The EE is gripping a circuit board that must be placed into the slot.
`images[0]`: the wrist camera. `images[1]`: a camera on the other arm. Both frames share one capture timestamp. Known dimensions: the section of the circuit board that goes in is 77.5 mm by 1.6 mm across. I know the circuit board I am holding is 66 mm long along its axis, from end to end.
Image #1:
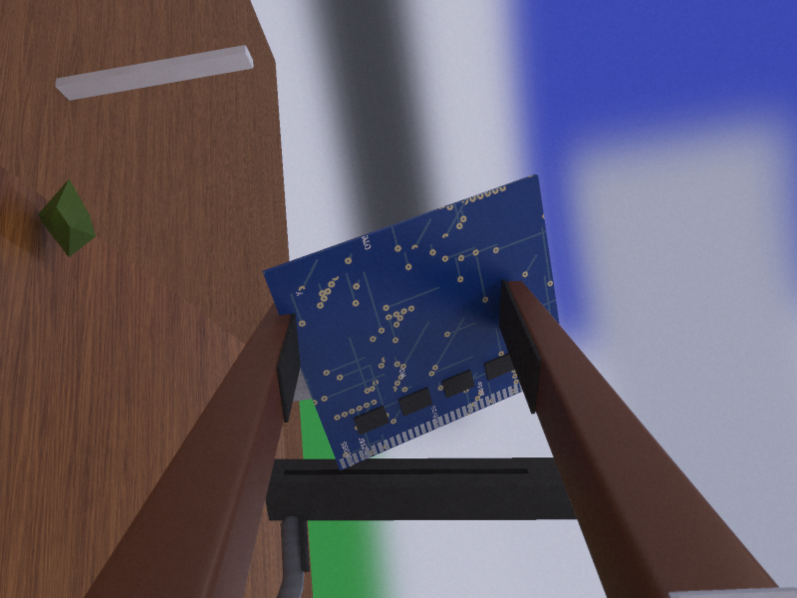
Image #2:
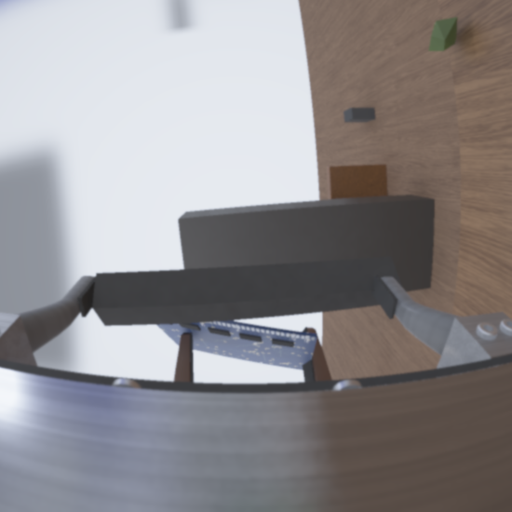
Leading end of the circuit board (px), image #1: (456, 418)
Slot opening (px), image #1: (405, 471)
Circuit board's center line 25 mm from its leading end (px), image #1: (439, 351)
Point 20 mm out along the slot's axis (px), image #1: (404, 422)
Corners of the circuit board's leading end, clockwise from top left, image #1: (344, 465), (559, 372), (561, 374), (345, 468)
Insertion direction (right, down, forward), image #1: [0.02, 0.89, 0.46]
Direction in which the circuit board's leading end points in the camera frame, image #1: [0.24, 0.87, 0.44]
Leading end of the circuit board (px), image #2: (220, 320)
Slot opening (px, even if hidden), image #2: (269, 305)
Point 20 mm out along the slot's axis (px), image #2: (261, 325)
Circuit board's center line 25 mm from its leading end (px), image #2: (230, 338)
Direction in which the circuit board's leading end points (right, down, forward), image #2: [-0.15, -0.54, -0.83]
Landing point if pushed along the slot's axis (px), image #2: (222, 300)
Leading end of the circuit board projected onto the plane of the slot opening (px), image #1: (455, 464)

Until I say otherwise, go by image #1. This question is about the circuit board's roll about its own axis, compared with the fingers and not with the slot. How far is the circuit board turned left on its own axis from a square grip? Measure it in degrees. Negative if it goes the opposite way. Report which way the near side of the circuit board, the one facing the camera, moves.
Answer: -17

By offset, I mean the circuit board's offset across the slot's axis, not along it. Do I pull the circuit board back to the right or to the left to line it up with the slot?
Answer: left

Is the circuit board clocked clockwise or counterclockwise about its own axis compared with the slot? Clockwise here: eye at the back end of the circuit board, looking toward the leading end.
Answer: Counterclockwise

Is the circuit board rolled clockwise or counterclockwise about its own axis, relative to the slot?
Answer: Counterclockwise

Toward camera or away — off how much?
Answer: 3.8 mm away from the camera.

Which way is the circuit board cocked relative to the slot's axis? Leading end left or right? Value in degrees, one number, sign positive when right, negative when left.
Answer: +13

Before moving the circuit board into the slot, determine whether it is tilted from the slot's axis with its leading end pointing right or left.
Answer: Right
